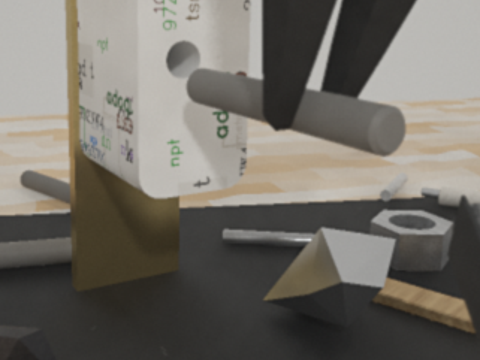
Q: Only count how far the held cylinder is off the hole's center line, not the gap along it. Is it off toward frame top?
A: No
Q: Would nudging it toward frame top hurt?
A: No
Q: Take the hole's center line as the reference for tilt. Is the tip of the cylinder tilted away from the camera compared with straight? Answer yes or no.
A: no
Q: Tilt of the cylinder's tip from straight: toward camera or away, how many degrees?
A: Toward, 2°
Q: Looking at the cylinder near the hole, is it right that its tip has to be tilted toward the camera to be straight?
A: No
